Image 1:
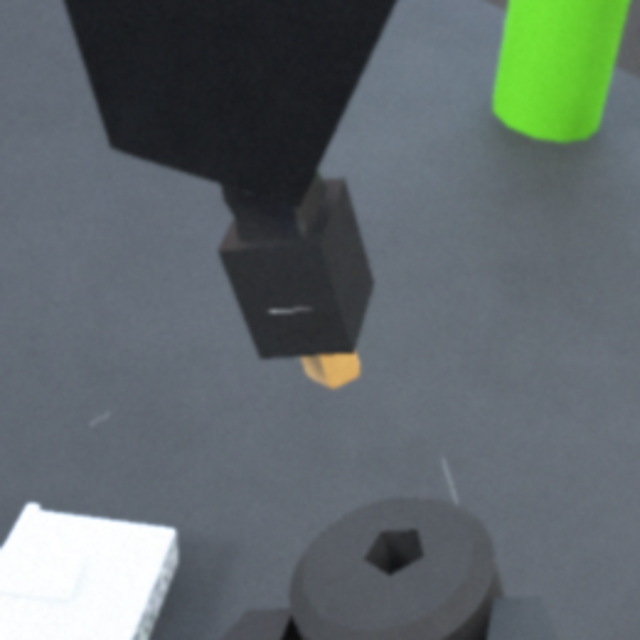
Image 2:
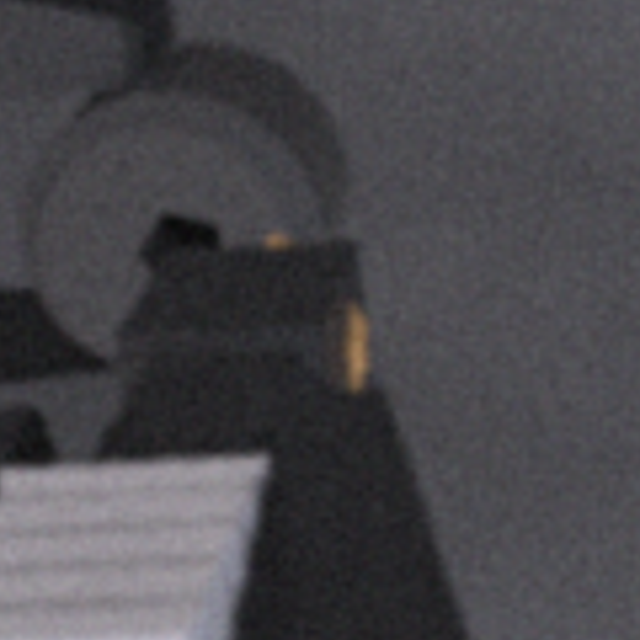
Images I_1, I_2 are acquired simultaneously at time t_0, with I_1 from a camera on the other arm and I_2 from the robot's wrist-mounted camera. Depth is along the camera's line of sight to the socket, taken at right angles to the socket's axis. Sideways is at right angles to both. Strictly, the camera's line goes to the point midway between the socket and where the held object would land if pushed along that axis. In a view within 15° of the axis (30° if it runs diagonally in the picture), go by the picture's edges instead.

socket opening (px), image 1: (395, 550)
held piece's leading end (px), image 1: (337, 373)
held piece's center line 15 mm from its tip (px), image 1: (304, 276)
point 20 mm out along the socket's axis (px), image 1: (358, 438)
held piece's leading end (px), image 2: (292, 270)
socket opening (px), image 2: (183, 253)
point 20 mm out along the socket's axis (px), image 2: (124, 351)
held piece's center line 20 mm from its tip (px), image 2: (239, 383)
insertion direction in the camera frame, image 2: [0.01, -0.25, 0.97]
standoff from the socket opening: 18.9 mm
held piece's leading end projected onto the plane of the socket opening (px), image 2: (332, 184)
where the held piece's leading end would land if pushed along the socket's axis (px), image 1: (371, 476)
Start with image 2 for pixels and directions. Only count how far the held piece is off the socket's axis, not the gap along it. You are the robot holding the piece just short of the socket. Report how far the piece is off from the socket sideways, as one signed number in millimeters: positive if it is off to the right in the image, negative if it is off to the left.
+8.4 mm
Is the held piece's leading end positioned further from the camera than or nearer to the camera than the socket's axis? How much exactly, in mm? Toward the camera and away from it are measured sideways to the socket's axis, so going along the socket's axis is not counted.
nearer, 11.8 mm
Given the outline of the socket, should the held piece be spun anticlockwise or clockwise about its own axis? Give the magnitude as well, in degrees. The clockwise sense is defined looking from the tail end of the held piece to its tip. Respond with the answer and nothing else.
0°
